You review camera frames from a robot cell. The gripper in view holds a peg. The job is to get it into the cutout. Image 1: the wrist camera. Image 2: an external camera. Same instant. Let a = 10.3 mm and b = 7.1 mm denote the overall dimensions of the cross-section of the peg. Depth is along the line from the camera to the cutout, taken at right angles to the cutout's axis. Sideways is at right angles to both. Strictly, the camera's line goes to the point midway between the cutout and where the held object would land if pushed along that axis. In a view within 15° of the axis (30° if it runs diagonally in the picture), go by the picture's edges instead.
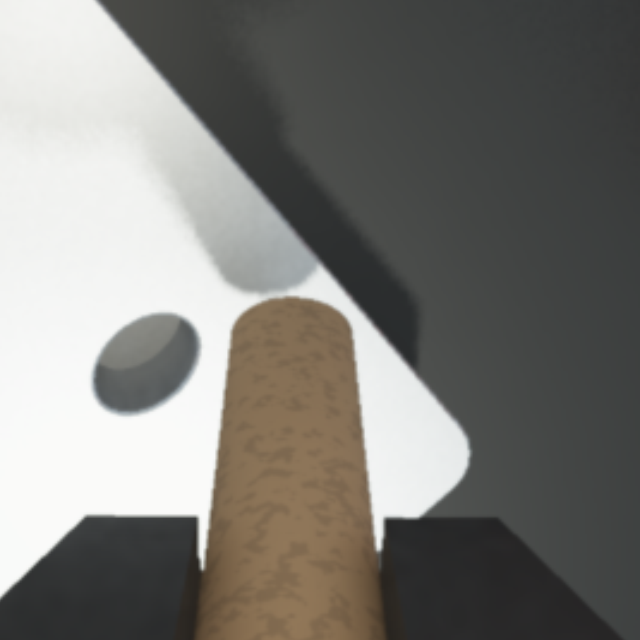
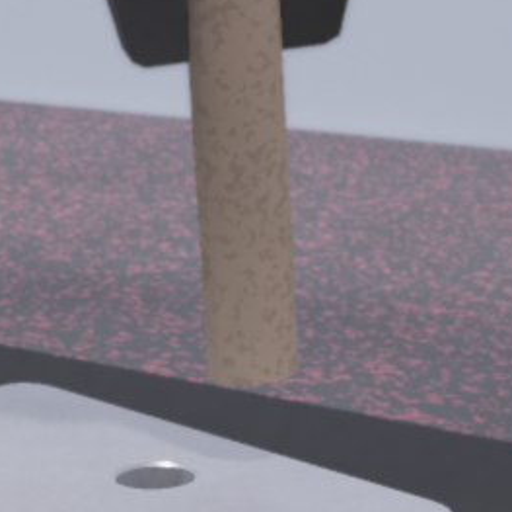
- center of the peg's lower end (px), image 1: (291, 336)
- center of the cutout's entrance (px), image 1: (146, 364)
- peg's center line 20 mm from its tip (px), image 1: (291, 444)
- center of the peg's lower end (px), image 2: (253, 371)
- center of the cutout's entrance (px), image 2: (155, 475)
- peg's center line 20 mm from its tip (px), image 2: (243, 205)
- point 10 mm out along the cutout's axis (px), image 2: (162, 388)
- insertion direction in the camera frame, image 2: [-0.07, 0.98, 0.20]
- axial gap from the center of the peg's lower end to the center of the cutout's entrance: 11 mm
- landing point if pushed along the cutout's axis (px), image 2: (245, 463)
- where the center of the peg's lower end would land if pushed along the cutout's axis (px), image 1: (270, 308)
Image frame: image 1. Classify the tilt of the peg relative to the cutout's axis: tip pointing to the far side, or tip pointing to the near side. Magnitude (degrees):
3° to the near side
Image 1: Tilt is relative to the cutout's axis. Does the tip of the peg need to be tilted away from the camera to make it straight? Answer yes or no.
yes
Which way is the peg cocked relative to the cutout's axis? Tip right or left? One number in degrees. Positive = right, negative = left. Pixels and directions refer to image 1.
+13
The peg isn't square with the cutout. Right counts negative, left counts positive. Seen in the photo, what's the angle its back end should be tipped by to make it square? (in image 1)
-13°
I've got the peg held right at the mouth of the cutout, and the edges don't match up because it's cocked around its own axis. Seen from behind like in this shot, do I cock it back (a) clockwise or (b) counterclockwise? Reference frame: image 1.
b
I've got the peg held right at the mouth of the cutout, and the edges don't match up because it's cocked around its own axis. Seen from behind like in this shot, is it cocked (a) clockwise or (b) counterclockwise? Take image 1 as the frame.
a
